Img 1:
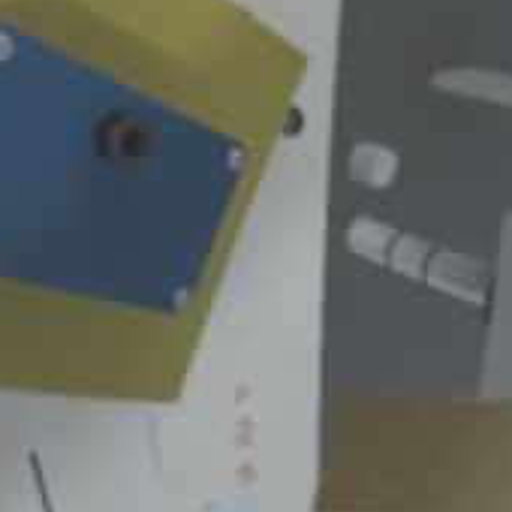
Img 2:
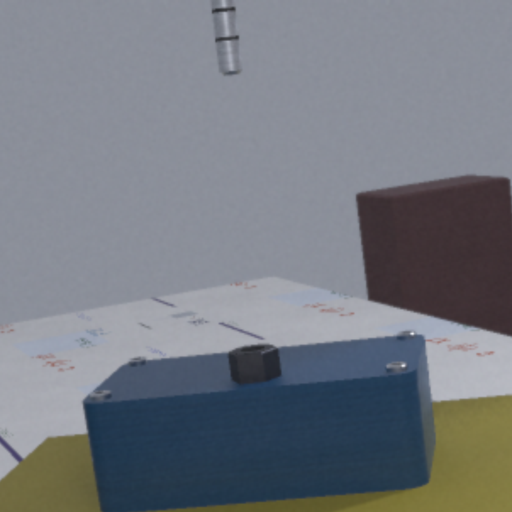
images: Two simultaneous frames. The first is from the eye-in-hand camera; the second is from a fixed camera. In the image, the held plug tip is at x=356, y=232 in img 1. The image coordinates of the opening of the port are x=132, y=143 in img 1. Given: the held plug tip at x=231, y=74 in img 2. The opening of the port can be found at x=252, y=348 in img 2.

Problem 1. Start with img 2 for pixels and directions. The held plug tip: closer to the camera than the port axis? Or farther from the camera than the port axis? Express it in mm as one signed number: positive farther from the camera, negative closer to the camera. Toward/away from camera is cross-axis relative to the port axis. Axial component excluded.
-1

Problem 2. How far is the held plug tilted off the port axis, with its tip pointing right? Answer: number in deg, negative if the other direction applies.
-1.0

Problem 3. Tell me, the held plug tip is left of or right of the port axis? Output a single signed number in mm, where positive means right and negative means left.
4

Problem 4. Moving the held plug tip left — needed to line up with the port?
Yes
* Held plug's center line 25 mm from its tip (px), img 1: x=476, y=282
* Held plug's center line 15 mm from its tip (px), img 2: x=224, y=18
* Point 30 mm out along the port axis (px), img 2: x=238, y=243
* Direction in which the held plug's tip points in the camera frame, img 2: [0.10, 0.97, 0.21]
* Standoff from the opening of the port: 76 mm
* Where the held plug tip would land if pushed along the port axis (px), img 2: x=268, y=347
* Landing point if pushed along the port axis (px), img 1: x=120, y=137
